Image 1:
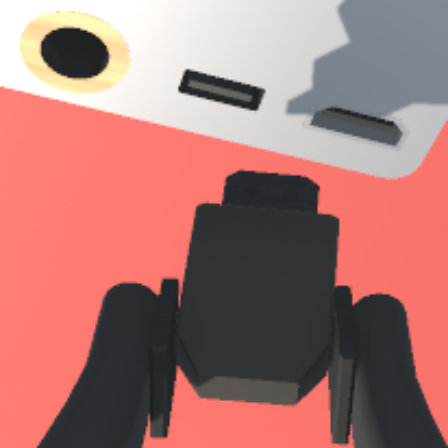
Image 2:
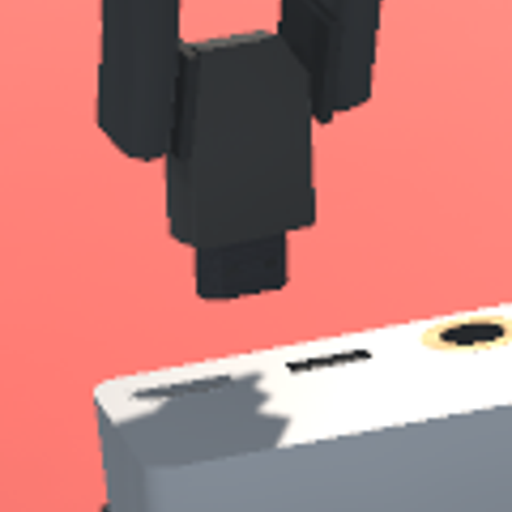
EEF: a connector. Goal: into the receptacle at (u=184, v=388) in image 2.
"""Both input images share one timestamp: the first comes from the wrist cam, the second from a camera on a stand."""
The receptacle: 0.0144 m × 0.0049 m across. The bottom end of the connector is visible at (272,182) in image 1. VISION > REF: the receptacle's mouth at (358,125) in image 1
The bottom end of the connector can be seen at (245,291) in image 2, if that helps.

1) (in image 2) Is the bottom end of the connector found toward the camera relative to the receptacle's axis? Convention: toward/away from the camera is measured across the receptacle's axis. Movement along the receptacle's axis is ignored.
No
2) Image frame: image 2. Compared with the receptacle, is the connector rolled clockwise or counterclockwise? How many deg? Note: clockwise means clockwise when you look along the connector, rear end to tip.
15° counterclockwise
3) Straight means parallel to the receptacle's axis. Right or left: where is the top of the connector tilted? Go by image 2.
right
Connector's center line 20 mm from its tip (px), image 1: (260,285)
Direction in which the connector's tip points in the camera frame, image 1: [0.03, -0.77, 0.63]
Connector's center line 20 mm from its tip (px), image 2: (238,159)
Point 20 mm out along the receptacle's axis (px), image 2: (167,257)
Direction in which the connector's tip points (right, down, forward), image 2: [0.07, 0.96, 0.28]
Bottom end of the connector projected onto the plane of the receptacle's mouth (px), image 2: (254,362)
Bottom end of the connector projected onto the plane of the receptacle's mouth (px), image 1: (274,130)
